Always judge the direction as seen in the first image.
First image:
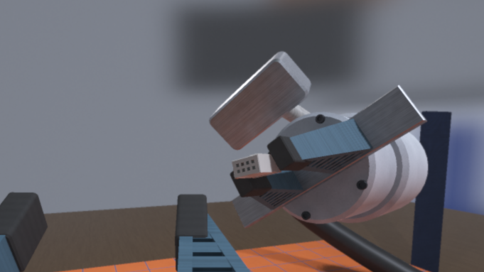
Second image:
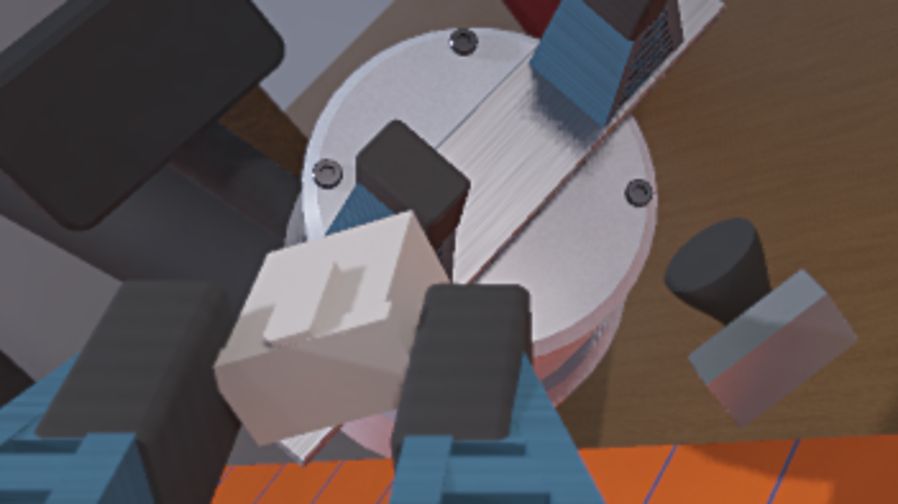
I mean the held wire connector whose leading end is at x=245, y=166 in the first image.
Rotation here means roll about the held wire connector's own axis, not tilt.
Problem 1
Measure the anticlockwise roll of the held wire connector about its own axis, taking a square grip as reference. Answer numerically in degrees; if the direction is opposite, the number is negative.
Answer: -20
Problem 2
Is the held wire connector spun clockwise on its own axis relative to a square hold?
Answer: yes
